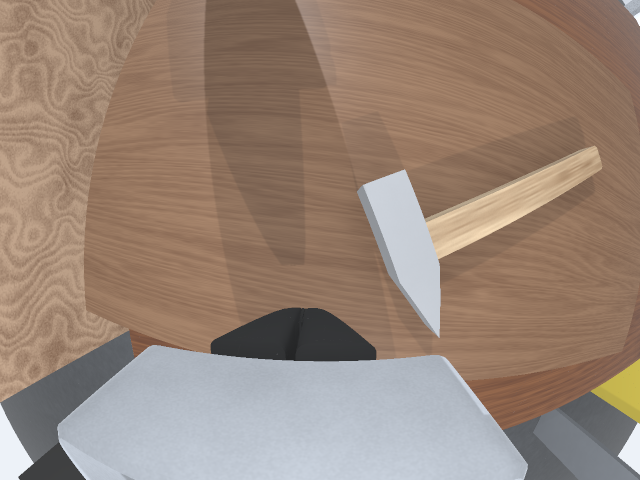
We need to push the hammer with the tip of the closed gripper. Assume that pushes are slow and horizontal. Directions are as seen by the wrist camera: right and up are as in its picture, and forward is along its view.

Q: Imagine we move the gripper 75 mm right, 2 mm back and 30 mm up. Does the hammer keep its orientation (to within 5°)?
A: No

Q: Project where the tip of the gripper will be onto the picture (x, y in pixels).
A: (436, 264)

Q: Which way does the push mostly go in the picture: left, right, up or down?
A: right

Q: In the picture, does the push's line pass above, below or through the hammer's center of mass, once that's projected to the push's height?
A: Below it

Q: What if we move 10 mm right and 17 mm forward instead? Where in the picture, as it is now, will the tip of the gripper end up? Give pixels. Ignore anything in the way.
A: (323, 311)

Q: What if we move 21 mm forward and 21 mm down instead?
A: (307, 339)
